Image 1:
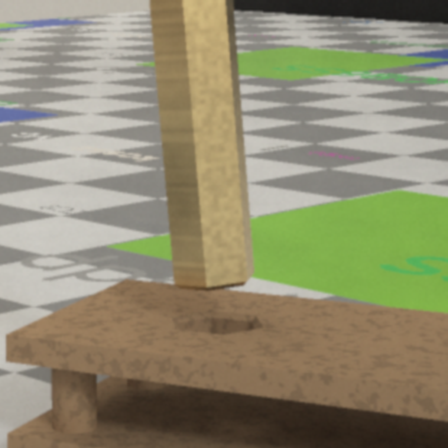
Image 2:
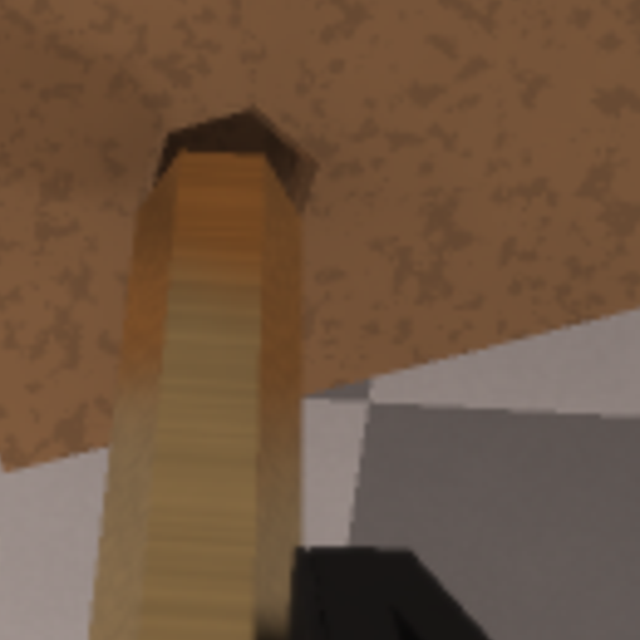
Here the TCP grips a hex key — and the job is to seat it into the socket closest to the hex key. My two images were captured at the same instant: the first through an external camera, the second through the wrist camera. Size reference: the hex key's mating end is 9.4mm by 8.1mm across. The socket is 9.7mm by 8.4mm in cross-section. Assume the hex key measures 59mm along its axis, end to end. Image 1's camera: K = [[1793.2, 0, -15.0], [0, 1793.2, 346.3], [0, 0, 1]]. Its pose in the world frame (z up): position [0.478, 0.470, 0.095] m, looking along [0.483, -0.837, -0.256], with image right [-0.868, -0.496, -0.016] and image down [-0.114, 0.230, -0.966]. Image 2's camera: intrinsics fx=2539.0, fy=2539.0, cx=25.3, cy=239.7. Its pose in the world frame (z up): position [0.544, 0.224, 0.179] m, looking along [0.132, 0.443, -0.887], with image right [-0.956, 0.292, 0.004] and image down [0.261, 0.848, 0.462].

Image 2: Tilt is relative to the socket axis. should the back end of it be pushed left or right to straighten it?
right
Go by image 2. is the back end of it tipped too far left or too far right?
left
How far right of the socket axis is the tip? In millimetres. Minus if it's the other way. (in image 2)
-0.7
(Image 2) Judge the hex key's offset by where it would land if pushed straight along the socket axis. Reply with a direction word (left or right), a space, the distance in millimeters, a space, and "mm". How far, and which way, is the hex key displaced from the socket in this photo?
left 0.7 mm
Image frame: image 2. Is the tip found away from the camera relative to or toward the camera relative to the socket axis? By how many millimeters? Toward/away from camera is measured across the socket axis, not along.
Toward, 0.7 mm
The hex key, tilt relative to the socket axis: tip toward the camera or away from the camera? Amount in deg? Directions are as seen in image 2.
Toward, 1°
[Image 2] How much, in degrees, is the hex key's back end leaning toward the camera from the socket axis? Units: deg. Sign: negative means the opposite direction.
-1
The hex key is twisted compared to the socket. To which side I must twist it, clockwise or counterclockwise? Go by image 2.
Counterclockwise
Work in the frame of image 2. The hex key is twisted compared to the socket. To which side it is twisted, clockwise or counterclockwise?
Clockwise
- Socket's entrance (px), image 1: (216, 322)
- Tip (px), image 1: (214, 283)
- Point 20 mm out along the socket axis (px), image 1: (219, 142)
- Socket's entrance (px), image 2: (227, 187)
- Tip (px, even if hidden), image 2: (219, 211)
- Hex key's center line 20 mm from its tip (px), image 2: (208, 404)
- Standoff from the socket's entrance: 4.2 mm
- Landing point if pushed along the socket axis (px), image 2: (214, 179)
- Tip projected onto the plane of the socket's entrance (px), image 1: (214, 320)
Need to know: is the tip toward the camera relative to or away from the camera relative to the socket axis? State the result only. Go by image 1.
Away
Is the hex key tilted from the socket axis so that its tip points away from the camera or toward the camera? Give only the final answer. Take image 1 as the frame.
Toward
